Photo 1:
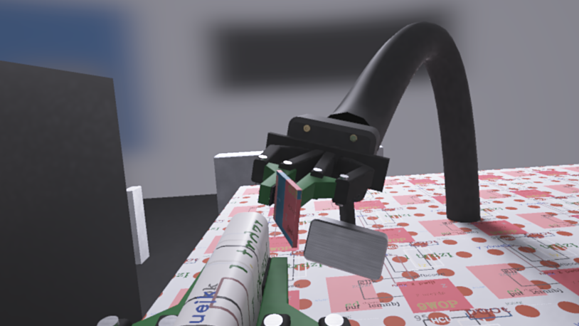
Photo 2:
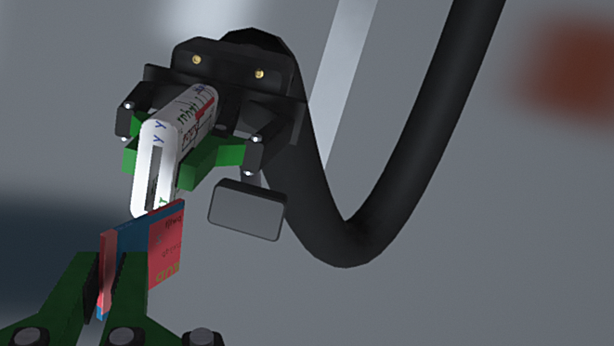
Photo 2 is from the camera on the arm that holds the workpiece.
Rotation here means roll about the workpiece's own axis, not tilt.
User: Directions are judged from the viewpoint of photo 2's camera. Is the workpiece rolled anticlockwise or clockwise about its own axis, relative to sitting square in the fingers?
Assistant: Clockwise
